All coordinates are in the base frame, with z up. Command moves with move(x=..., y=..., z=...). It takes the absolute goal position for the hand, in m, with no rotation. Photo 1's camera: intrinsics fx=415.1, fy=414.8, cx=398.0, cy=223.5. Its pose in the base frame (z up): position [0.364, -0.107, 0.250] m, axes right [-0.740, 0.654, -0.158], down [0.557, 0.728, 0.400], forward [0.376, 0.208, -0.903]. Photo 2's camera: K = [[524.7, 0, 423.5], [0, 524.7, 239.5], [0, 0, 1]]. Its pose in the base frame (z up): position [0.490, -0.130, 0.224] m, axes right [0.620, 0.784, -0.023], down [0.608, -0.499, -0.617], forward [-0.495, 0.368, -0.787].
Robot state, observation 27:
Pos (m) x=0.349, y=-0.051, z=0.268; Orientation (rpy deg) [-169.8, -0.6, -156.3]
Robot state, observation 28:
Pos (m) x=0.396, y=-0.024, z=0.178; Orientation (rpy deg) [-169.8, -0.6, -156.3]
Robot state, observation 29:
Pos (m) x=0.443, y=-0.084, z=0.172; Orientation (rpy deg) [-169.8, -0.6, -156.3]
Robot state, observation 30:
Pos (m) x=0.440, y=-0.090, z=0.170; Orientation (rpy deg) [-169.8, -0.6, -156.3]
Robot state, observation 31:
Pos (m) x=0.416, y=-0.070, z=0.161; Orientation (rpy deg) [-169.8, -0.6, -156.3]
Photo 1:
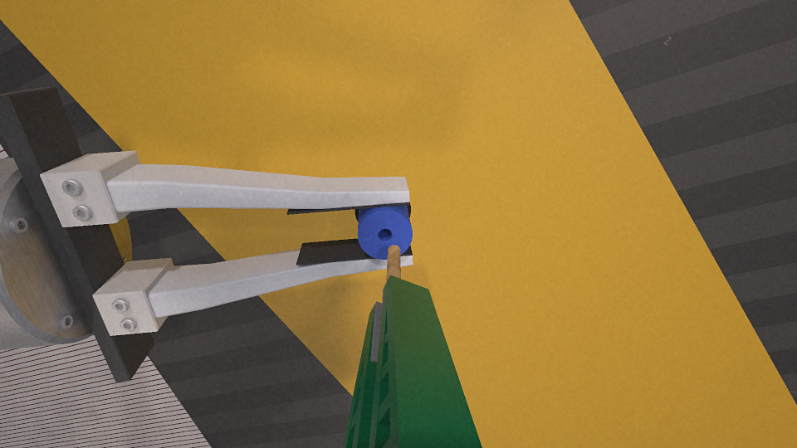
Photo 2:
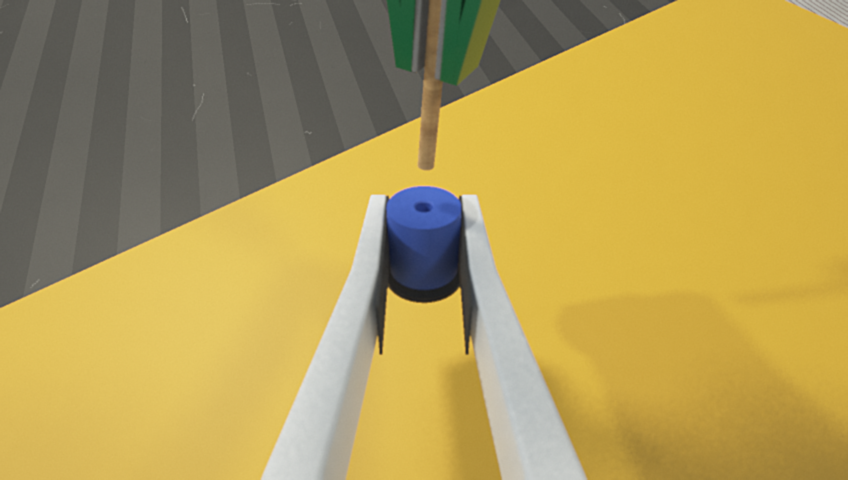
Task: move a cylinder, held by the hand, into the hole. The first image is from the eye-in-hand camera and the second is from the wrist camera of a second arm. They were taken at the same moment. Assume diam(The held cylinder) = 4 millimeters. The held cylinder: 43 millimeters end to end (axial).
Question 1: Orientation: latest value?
[-169.8, -0.6, -156.3]
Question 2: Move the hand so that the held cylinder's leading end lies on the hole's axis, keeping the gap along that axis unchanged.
move(x=0.418, y=-0.072, z=0.162)
